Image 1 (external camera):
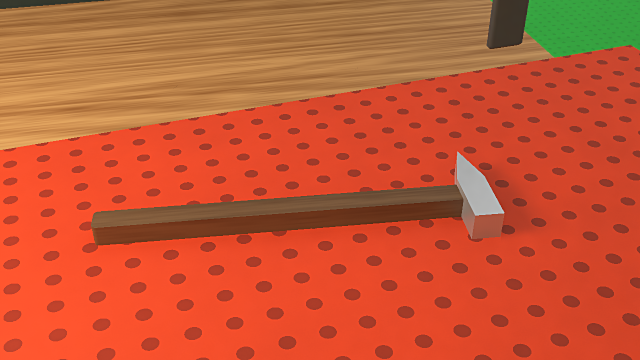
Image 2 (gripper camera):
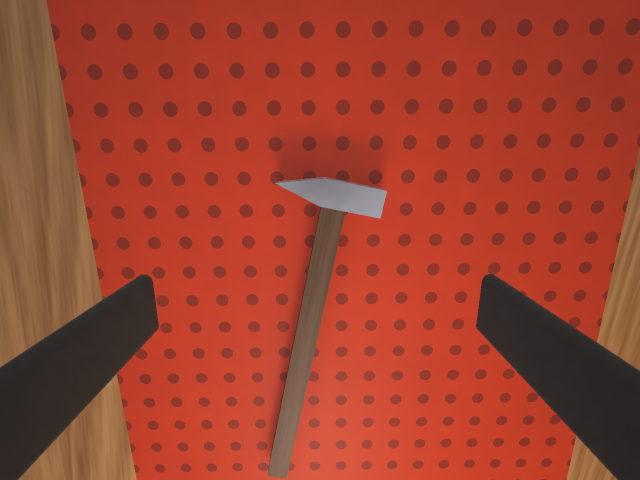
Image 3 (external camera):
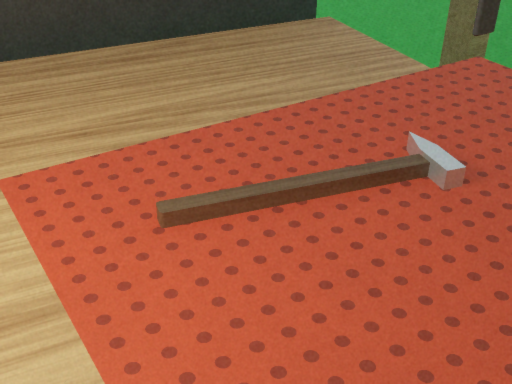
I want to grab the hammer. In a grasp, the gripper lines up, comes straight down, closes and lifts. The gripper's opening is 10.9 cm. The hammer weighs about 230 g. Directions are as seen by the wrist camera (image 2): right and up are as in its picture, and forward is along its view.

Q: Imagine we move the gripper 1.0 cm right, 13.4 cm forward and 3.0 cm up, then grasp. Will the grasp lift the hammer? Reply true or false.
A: true
